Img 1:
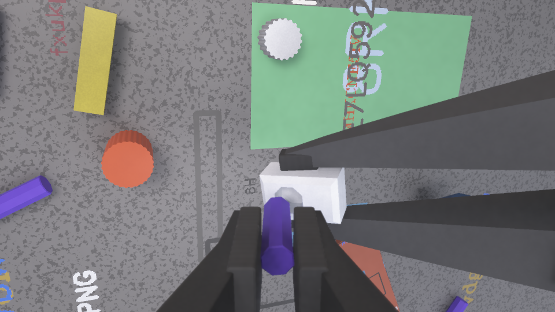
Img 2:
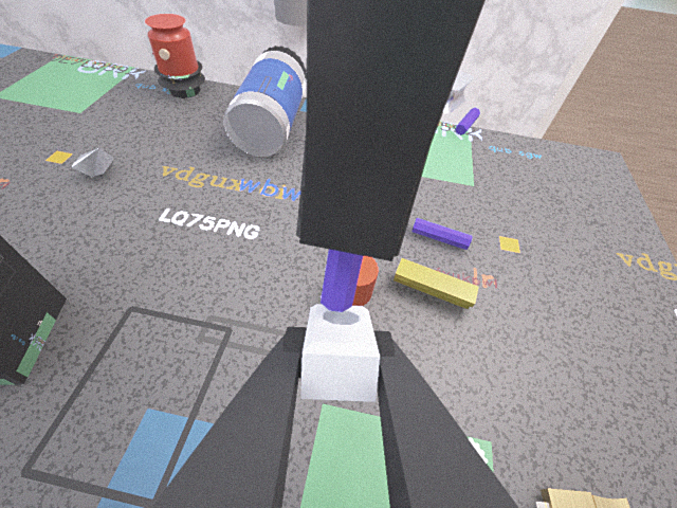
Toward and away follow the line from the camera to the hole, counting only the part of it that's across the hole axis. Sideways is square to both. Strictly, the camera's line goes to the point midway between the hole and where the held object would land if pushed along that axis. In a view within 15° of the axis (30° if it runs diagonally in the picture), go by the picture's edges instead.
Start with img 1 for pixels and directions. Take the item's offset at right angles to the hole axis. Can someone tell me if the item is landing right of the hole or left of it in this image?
It's landing left of it.
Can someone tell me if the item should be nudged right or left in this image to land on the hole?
It should be nudged right.
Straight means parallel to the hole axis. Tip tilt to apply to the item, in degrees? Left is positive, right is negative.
-14°
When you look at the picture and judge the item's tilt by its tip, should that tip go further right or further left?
The tip should go further right.
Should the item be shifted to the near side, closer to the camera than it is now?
Yes
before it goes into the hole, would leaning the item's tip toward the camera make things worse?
no
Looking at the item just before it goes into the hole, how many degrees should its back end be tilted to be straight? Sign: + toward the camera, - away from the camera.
-16°
